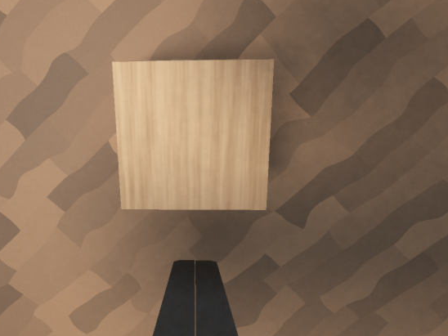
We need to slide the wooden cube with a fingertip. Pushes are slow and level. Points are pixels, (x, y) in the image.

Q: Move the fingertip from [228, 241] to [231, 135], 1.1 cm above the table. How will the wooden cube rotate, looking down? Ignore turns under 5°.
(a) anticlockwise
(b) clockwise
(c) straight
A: a
